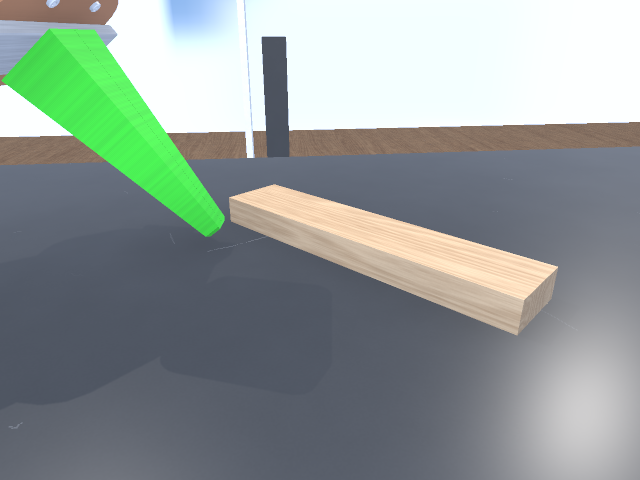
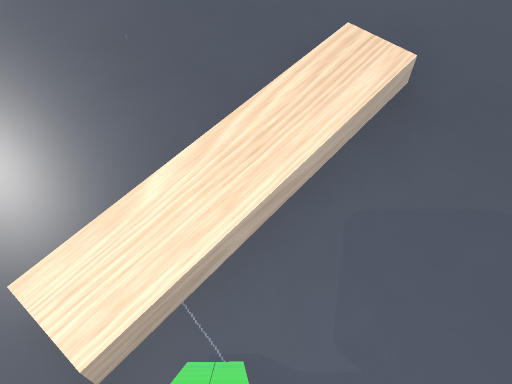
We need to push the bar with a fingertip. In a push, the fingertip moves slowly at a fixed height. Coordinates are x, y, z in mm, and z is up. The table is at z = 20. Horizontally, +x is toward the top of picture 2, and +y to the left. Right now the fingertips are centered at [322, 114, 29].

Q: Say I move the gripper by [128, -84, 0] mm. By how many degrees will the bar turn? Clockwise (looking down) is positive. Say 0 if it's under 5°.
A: 0
